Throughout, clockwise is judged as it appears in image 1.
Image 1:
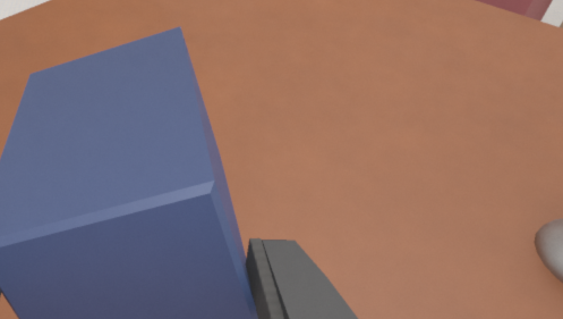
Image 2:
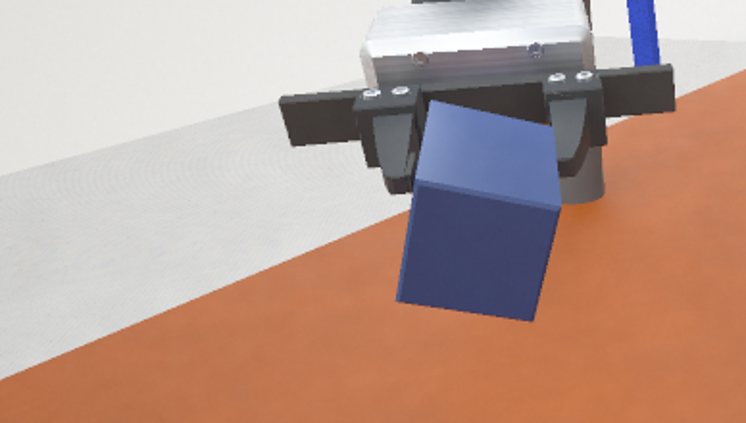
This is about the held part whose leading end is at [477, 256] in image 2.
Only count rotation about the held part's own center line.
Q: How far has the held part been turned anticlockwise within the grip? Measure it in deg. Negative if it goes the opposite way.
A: 19
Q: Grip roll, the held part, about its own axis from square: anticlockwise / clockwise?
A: Anticlockwise
